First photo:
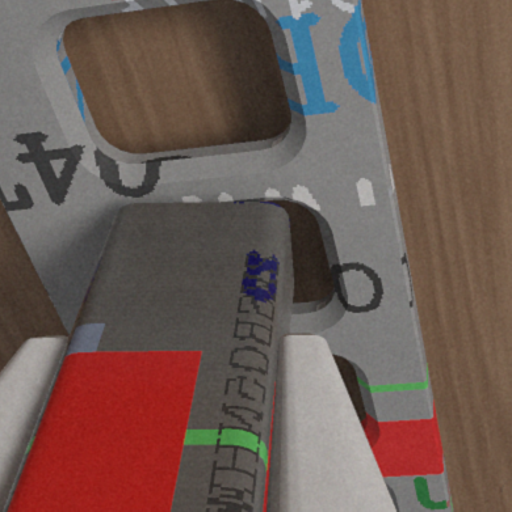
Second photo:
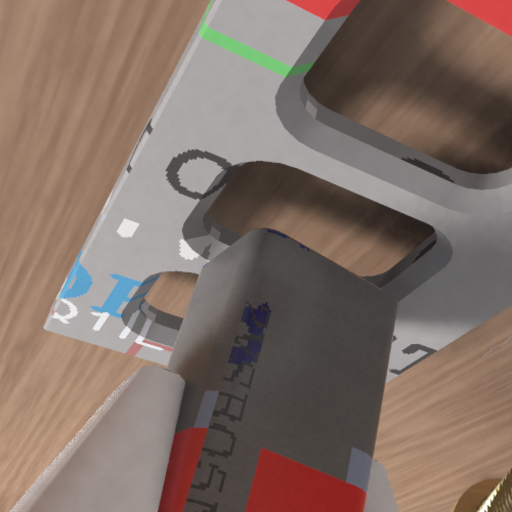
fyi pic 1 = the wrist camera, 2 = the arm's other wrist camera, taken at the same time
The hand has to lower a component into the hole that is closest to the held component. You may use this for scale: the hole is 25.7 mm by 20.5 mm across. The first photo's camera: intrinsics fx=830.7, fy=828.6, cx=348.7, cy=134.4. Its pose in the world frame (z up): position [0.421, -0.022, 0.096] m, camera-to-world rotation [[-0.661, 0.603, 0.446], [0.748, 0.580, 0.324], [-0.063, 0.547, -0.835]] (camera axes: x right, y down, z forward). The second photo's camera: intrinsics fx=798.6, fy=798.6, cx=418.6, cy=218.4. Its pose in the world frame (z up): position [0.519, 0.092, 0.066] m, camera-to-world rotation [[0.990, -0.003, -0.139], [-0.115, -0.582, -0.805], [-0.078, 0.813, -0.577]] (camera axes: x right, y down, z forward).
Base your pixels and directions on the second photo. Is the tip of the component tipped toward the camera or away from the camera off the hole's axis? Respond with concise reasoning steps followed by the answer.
If it were straight, the component would be seen about 61° from end-on
It's seen about 59° from end-on
Its rear end leans 61 - 59 = 2° toward the camera, so its tip points away from the camera
=> away
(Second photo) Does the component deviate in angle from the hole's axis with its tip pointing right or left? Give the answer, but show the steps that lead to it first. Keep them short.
Tip at (300, 285)
20 mm back along its center line: (262, 435)
If it were straight, that would be at (271, 439)
The difference has a component of 9.8 px left
At about 9.08 px/mm, that's 9.8 / 9.08 = 1.1 mm
Its rear end leans asin(1.1 / 20) = 3° that way, so its tip points right
=> right
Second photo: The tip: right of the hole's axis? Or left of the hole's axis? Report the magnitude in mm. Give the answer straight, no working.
1.0 mm left
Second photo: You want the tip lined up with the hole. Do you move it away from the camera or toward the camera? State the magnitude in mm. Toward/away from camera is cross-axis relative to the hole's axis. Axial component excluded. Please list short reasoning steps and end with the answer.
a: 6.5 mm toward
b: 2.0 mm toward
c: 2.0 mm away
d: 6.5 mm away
The second photo: tip at (300, 285), hole at (316, 245)
The first photo: tip at (207, 250), hole at (232, 274)
Let g be the gap along the axis, d the offset away from the second photo's camera, and s the offset to the right in the second photo
s ≈ -1.0 mm
In the second photo it looks 5.3 mm out along the axis: 0.84 g + 0.54 d = 5.3
In the first photo it looks -2.3 mm out along the axis: 0.7 g - 0.5 d + 0.51 s = -2.3
Solving: g = 2.1 mm, d = 6.5 mm
=> a
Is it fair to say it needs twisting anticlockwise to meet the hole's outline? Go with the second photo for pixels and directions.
Yes
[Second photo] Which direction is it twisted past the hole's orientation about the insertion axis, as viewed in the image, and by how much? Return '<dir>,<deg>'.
clockwise,9
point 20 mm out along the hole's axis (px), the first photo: (200, 394)
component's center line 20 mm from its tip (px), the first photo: (180, 372)
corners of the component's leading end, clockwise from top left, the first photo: (117, 204), (283, 202), (290, 292), (137, 294)
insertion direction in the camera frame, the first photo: [0.06, -0.55, 0.83]
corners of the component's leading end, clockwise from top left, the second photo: (200, 270), (264, 222), (401, 300), (330, 336)
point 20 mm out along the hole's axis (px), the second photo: (288, 401)
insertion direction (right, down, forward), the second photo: [0.08, -0.81, 0.58]
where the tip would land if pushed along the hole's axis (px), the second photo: (303, 270)
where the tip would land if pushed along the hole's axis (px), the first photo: (210, 239)
